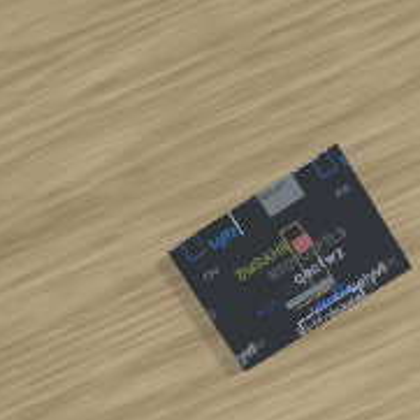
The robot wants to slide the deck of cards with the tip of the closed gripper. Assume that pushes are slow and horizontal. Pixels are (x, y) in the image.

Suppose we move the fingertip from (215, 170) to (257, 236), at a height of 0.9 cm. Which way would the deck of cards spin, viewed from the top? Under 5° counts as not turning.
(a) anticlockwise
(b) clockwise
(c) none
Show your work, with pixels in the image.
In the image, it goes mostly down.
The center of mass is at (292, 260).
The push's line passes left of the center of mass.
Pushing down, left of the center of mass, turns it counterclockwise.
Answer: a
